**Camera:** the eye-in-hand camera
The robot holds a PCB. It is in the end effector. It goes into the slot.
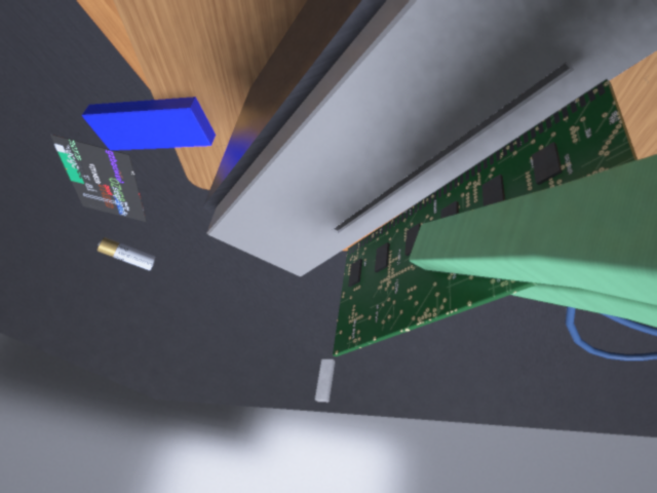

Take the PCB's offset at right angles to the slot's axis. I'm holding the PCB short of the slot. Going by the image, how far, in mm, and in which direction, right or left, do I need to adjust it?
6.9 mm, left
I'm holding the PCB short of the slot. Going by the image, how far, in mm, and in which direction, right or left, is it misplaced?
6.9 mm, right
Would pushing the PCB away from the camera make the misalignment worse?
No
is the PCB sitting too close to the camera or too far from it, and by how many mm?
too close to the camera, 1.5 mm
